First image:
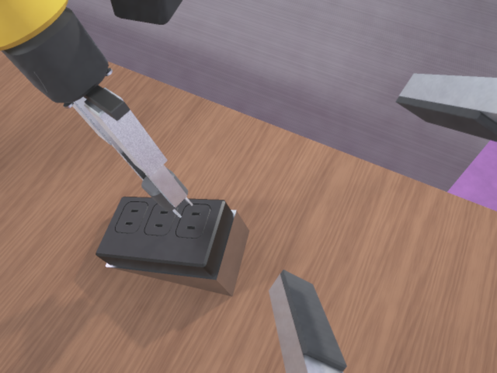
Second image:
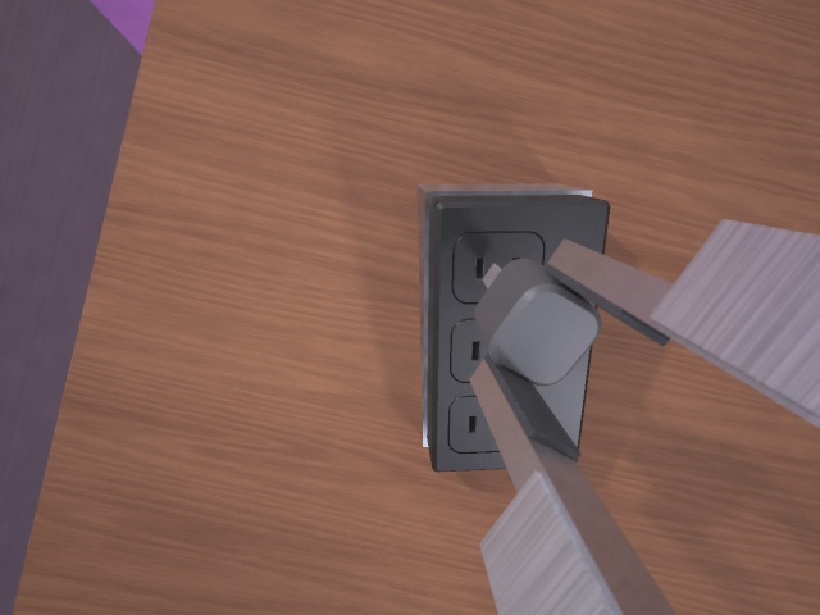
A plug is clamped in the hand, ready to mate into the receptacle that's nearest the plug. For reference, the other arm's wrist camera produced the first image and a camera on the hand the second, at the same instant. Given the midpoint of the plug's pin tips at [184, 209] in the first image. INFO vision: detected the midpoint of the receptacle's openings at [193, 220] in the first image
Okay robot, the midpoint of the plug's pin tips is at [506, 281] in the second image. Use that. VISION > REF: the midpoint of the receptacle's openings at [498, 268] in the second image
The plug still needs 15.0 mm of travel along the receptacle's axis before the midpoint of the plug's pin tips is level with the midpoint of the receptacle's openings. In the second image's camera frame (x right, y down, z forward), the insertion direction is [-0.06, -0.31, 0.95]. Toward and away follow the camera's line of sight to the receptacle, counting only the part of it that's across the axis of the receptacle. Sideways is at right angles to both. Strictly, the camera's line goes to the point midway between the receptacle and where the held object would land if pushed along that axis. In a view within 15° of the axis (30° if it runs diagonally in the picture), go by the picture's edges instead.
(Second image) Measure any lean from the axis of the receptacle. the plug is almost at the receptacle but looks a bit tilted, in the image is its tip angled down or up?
its tip is angled up.
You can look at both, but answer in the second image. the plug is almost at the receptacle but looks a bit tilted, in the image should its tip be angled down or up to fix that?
its tip should be angled down.
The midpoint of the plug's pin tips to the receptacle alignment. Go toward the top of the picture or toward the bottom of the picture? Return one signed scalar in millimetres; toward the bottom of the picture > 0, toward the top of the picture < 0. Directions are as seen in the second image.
-0.6
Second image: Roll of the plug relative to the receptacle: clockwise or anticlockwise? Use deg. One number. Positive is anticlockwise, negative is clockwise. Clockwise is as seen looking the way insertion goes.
-31
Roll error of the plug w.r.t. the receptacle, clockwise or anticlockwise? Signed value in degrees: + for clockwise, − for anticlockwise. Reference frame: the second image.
+31
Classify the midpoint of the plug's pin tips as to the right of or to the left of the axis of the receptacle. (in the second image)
Left
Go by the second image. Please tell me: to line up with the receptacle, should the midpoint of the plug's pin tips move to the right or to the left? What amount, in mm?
1.0 mm right
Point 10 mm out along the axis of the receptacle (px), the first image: [187, 214]
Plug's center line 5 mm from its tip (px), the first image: [181, 206]
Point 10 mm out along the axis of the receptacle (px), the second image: [505, 275]
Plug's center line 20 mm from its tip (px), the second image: [523, 306]
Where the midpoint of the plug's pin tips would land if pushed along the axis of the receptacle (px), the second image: [495, 270]
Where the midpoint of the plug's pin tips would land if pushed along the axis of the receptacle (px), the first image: [192, 219]
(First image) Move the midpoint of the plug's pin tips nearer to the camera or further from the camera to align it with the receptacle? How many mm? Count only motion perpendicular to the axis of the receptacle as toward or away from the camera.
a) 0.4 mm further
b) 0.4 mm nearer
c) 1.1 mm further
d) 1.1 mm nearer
d
